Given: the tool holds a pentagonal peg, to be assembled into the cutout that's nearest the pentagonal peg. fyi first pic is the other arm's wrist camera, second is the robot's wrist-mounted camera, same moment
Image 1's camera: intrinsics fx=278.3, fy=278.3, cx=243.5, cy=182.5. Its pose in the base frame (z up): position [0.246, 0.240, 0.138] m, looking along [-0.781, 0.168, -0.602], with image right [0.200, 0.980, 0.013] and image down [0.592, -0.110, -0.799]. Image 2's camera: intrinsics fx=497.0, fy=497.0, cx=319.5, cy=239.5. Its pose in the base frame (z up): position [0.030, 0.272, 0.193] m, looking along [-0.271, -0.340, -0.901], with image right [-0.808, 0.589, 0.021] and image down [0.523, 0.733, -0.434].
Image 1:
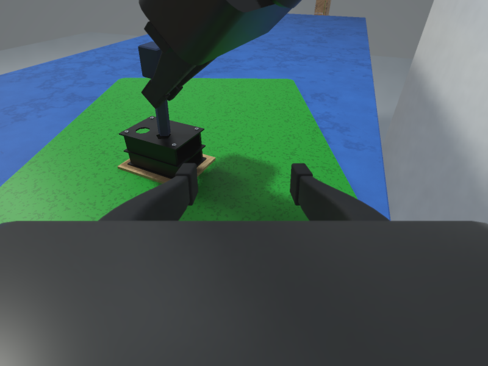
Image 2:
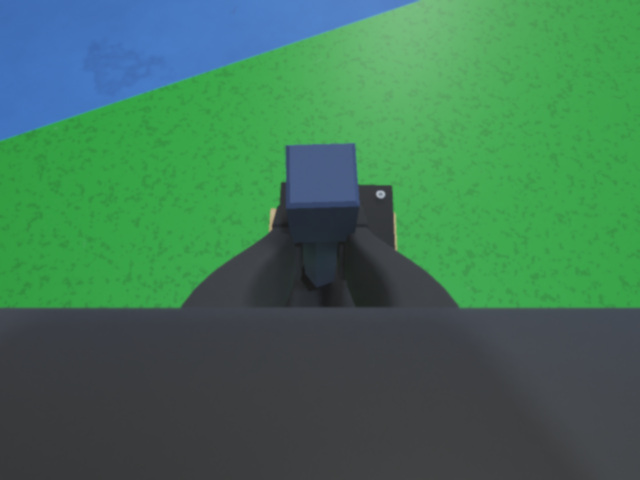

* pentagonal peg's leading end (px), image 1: [164, 133]
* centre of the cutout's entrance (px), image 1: [163, 135]
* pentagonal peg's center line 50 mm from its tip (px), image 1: [158, 83]
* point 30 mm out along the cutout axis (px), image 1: [158, 106]
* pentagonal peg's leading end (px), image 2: [321, 272]
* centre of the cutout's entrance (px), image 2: [315, 274]
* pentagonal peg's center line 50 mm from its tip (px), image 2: [321, 223]
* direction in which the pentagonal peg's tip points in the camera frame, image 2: [0.00, 0.36, 0.93]
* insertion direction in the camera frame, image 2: [-0.02, 0.43, 0.90]
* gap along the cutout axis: 1.7 mm
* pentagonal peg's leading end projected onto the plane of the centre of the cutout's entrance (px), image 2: [320, 274]
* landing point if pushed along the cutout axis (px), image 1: [164, 134]

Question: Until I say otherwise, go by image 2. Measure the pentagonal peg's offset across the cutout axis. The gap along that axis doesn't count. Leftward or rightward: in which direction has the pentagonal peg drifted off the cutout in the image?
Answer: Rightward

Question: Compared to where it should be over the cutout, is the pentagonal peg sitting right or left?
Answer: right

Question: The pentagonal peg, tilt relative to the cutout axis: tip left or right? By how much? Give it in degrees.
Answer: right, 1.0°

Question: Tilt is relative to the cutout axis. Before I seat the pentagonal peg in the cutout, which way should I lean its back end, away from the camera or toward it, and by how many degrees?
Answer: Away from the camera, by 4.6 degrees.

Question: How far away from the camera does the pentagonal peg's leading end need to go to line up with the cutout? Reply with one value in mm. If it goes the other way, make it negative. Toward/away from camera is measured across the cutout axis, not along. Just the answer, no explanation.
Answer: -0.1

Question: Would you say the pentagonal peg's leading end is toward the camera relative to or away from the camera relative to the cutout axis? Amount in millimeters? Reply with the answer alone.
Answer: away, 0.1 mm

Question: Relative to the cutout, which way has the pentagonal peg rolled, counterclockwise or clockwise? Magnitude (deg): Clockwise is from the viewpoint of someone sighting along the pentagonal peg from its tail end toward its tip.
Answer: counterclockwise, 3.3°

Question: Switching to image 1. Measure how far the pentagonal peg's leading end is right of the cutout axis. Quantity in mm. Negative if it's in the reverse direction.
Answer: 1.4

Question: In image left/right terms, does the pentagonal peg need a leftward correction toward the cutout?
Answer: Yes
